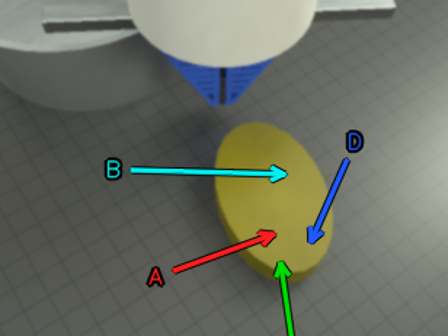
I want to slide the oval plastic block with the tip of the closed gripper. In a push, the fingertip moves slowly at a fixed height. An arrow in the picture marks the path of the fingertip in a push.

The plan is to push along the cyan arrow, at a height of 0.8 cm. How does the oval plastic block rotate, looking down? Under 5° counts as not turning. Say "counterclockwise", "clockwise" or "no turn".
clockwise
